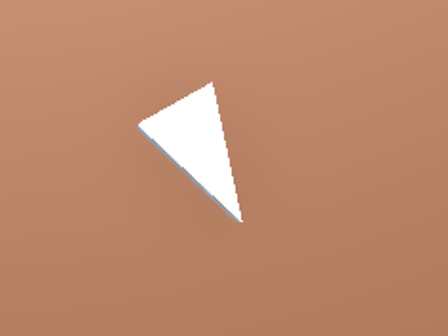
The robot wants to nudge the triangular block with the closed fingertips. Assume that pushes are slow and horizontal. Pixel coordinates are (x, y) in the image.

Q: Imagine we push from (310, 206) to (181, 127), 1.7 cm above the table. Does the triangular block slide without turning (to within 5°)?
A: Yes
